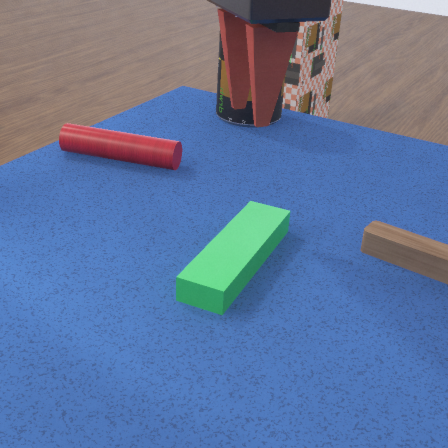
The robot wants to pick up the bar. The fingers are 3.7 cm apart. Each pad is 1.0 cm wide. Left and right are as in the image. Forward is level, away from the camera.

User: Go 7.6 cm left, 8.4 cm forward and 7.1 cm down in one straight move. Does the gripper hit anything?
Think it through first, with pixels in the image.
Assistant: Path of the gripper's tip: (249, 117) to (156, 156)
Height above the table: 8.8 cm to 1.8 cm
After 11.8 cm, a finger hits the rod at (162, 142).
Answer: Yes.
